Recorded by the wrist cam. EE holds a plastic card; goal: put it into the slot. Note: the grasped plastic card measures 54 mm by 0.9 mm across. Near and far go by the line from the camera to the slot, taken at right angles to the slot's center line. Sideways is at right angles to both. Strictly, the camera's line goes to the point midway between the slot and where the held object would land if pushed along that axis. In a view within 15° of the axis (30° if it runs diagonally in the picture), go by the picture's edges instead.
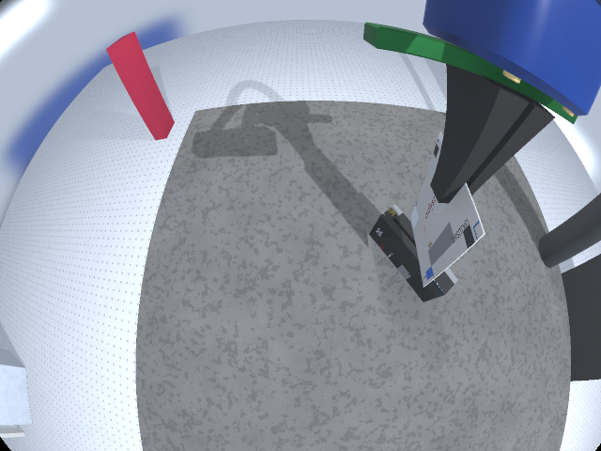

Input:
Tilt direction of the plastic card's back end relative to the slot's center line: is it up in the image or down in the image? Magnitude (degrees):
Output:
8° up
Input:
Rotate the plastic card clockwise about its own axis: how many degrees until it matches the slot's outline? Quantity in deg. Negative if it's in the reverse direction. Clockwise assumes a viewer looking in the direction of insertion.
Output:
-34
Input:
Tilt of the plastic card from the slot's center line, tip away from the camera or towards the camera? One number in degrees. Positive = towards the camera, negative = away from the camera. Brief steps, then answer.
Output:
If it were straight, the plastic card would be seen about 33° from end-on
It's seen about 26° from end-on
Its back end leans 33 - 26 = 7° towards the camera, so its tip points away from the camera
Answer: -7
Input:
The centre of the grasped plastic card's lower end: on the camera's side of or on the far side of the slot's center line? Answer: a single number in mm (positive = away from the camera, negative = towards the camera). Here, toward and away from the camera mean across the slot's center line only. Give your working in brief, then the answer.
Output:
Tip at [417, 250], slot at [416, 244]
Gap along the axis ≈ 11.5 mm
Pushed straight in, it lands at [411, 256]
Its miss has a component of 11.1 px towards the camera
Scale that way ≈ 1.07 px/mm
Offset = 11.1 / 1.07 = 10.4 mm
Answer: -10.4
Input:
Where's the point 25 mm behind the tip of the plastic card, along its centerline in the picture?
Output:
[426, 236]
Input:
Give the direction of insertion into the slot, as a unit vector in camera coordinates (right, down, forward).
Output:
[0.01, 0.46, 0.89]
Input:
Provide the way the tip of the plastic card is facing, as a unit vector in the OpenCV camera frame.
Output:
[0.20, 0.48, 0.86]
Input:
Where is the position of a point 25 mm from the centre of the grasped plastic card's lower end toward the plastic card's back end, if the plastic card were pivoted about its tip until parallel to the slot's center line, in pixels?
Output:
[433, 237]
